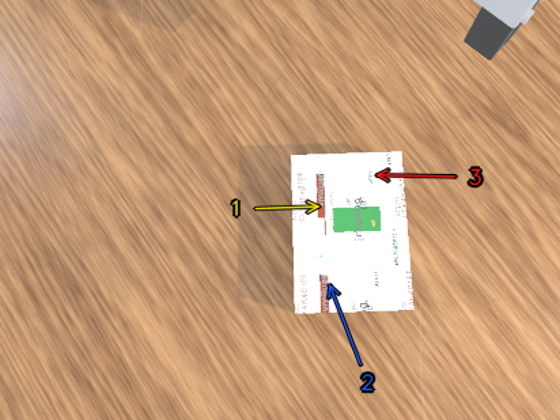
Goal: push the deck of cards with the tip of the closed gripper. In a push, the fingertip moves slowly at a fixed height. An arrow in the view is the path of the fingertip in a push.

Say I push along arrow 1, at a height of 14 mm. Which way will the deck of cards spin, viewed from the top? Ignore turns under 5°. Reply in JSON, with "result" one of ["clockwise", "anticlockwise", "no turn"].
{"result": "clockwise"}
